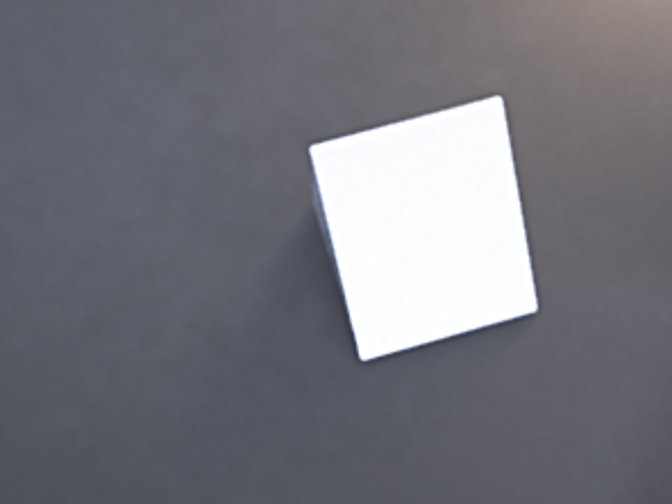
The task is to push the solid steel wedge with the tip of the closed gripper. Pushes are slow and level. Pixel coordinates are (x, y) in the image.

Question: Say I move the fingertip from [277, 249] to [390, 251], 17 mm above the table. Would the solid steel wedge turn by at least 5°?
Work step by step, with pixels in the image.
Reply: In the image, it goes mostly right.
The center of mass is at [418, 218]. Projected to the push's height, it's at [419, 213].
The push's line passes below the center of mass.
Pushing right, below the center of mass, turns it counterclockwise.
Answer: Yes
